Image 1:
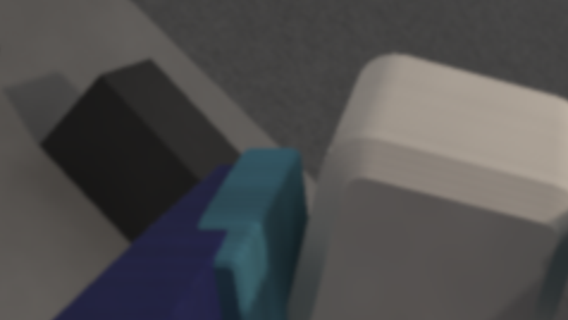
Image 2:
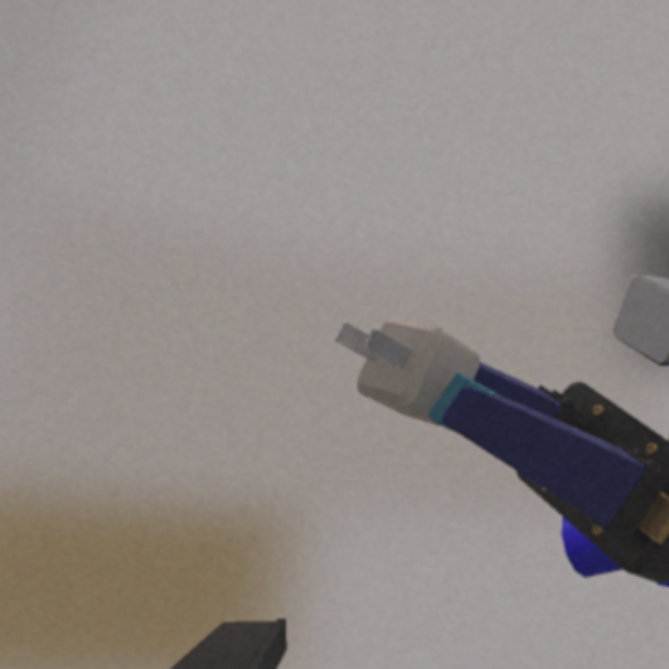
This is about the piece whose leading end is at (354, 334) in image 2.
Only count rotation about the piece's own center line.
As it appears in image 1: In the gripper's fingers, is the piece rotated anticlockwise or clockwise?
clockwise
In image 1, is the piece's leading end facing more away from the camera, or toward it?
away
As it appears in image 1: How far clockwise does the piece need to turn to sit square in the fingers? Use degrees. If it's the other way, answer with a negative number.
-18
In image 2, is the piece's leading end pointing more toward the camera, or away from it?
toward
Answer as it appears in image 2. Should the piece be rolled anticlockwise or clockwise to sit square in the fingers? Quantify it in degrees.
clockwise, 18°
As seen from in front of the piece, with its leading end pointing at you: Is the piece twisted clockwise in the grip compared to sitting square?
no
